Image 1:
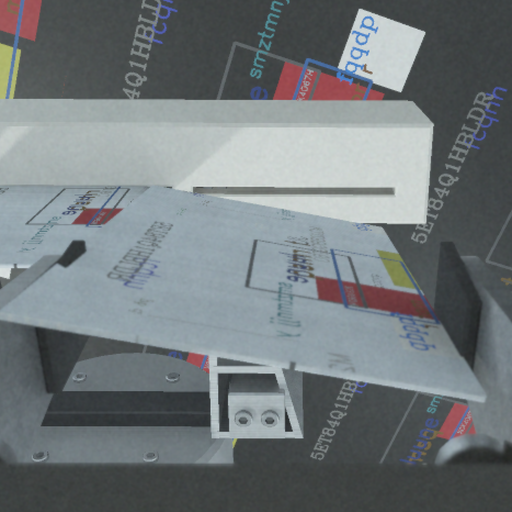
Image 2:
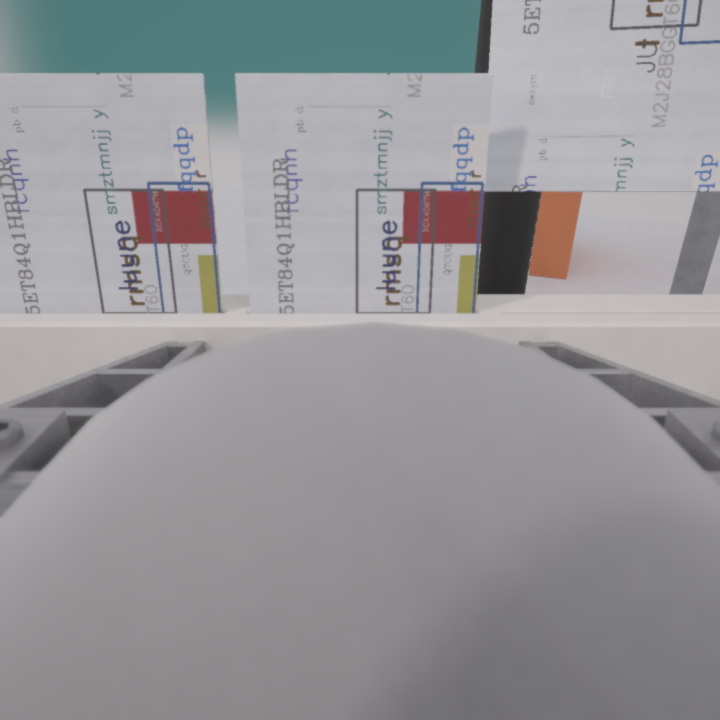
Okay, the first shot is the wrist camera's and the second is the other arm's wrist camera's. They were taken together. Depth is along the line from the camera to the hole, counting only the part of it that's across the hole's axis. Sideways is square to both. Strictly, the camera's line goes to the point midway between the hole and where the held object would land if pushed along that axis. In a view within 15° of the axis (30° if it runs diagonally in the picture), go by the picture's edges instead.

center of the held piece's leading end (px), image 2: (600, 191)
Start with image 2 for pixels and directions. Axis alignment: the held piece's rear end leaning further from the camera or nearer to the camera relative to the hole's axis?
further
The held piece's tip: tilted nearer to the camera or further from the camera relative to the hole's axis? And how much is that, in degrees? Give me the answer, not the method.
nearer, 7°
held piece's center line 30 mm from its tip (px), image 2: (615, 49)
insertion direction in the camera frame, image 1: [0.00, -0.35, 0.94]
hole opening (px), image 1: (294, 191)
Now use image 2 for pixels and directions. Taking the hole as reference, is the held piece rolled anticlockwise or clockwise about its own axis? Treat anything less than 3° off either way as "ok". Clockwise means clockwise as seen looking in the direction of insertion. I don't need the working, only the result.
clockwise
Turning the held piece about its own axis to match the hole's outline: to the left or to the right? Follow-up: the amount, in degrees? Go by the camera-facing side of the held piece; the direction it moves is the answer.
right, 11°
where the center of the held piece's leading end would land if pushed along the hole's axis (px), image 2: (584, 306)
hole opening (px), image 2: (615, 311)
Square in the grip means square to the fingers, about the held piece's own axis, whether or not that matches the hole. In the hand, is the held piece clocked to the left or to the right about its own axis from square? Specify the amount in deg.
left, 10°
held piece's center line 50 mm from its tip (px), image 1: (259, 267)
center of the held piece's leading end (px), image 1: (268, 208)
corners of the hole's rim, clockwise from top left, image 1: (193, 187), (394, 188), (394, 195), (193, 194)
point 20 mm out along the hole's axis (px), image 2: (629, 227)
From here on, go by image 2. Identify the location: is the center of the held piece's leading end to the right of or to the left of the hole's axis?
left
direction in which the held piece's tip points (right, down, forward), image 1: [-0.02, -0.22, 0.98]
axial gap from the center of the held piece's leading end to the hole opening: 27.5 mm
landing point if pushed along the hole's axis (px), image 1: (272, 175)
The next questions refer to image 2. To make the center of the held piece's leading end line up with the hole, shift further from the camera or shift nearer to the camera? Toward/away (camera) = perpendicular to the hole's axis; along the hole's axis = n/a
nearer
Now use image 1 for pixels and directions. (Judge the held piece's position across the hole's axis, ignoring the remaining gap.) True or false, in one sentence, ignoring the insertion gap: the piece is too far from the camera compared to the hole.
False, it is not too far from the camera.
